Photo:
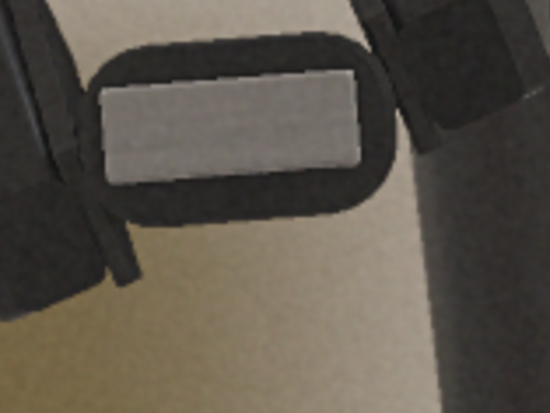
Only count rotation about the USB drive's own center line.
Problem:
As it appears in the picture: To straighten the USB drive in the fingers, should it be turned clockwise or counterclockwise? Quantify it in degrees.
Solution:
Counterclockwise, 19°
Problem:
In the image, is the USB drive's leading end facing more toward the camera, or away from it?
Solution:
Toward
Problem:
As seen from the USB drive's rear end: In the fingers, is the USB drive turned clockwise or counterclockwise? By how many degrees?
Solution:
Counterclockwise, 19°
